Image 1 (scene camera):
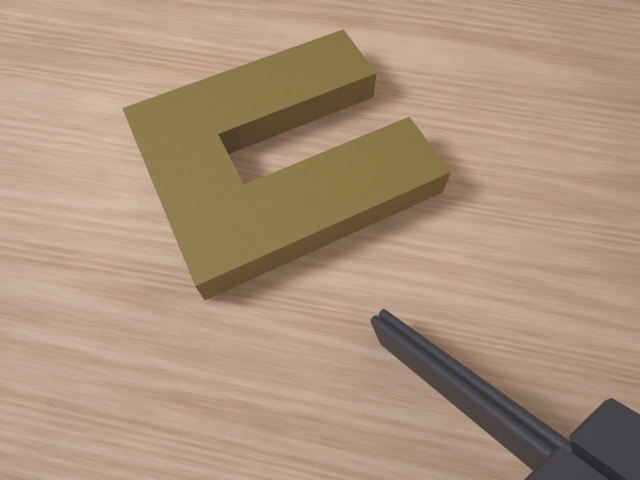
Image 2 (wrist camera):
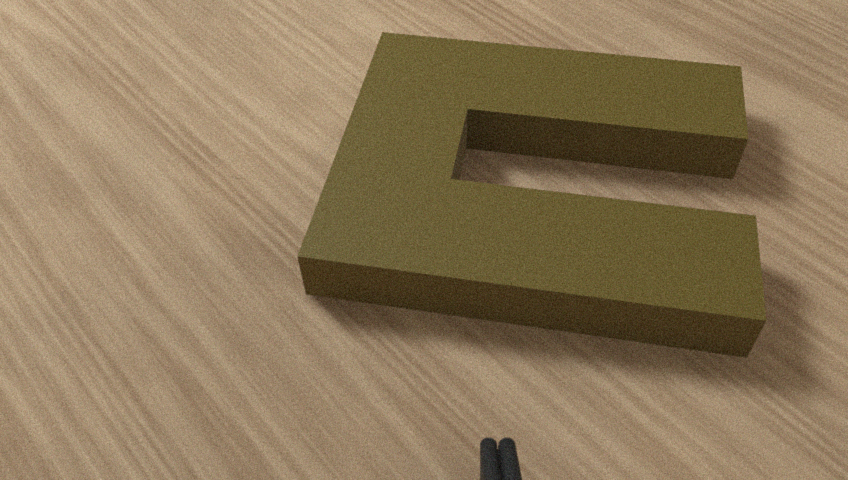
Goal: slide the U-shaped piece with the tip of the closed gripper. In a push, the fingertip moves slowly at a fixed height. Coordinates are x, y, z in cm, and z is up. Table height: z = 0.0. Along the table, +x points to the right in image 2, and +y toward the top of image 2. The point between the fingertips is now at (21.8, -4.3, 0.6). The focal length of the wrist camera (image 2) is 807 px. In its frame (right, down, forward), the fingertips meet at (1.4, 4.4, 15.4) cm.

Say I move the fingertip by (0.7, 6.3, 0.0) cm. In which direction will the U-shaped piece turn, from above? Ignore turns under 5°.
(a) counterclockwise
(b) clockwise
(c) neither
c

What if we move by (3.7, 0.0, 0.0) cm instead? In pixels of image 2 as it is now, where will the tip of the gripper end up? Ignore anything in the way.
(690, 466)
